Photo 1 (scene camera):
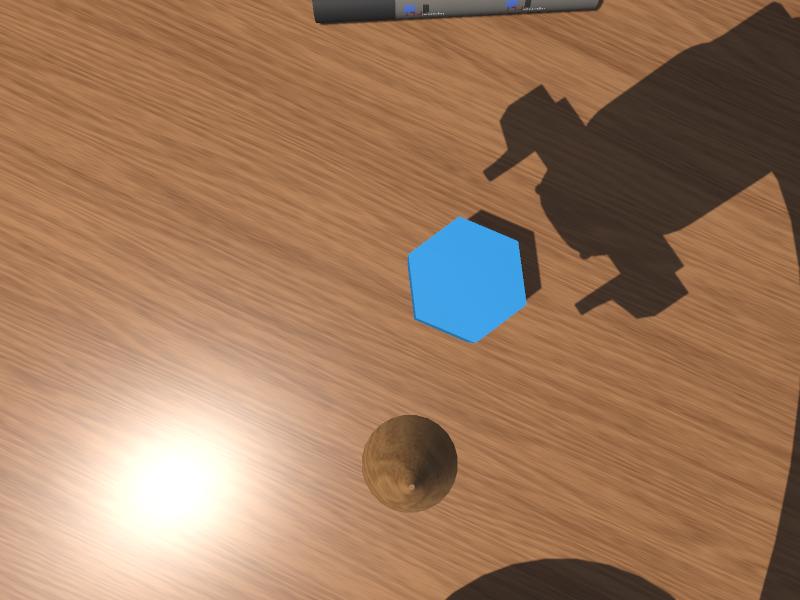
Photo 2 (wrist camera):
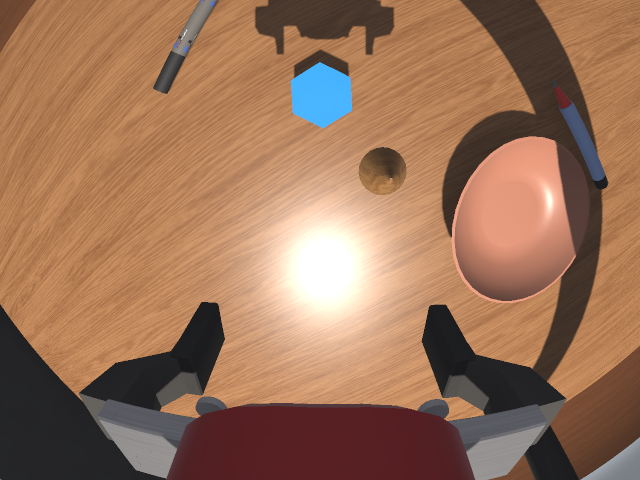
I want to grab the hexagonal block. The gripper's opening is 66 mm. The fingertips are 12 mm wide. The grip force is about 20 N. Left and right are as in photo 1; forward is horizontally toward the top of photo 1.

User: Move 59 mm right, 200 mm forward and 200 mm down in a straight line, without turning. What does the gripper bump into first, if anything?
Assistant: Nothing
